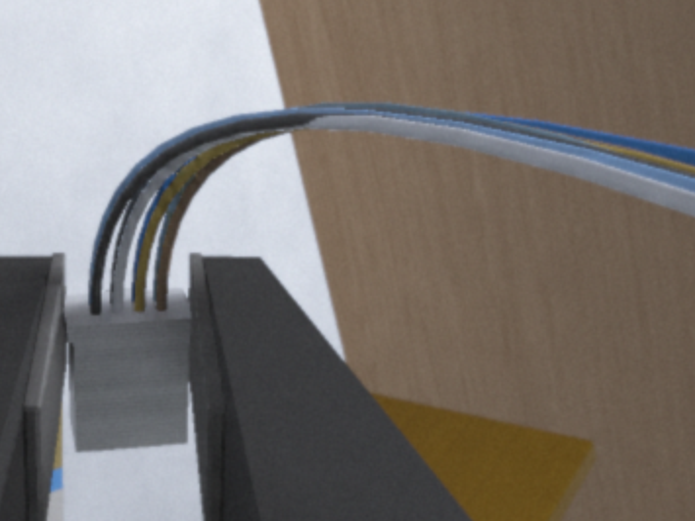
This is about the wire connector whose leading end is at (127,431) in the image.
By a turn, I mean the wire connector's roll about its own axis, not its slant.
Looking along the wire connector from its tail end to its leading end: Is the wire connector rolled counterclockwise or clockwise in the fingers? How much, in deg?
Counterclockwise, 9 degrees
